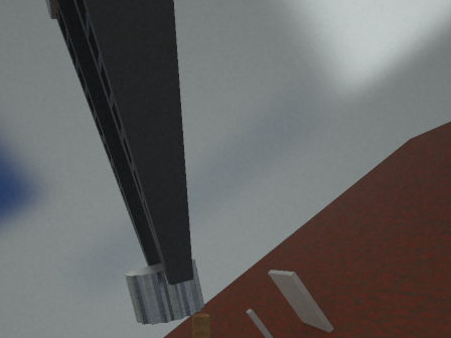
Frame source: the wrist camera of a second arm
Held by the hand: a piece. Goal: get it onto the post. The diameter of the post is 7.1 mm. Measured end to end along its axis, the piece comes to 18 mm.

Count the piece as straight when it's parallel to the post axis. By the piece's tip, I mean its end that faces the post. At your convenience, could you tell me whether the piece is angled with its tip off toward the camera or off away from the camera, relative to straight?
Away

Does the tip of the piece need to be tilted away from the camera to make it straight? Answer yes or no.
no

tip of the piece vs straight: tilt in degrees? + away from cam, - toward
+2°

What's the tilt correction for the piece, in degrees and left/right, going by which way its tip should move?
11° left

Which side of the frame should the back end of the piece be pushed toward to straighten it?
Right

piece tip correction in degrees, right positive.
-11

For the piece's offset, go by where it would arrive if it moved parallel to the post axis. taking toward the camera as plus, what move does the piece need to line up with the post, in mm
-4.2 mm

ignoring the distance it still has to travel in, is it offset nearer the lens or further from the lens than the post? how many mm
nearer the lens, 4.2 mm

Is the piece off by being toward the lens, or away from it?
Toward the lens, 4.2 mm.

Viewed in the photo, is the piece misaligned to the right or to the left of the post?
Left
